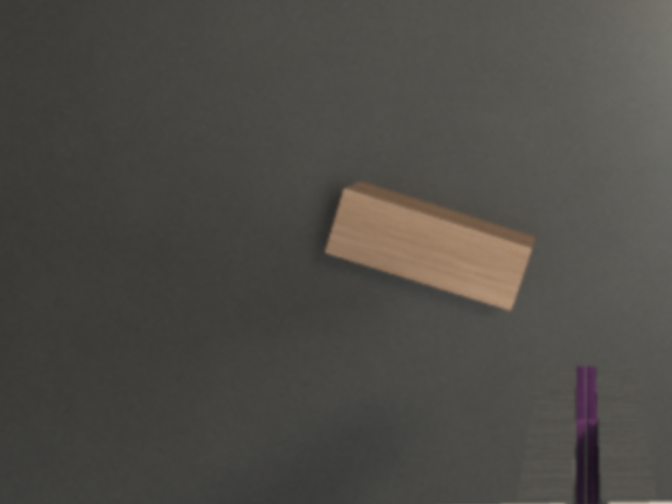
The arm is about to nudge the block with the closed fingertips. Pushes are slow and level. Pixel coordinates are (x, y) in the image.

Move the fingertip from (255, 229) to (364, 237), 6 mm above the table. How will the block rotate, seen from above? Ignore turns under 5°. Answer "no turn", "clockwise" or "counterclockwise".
no turn
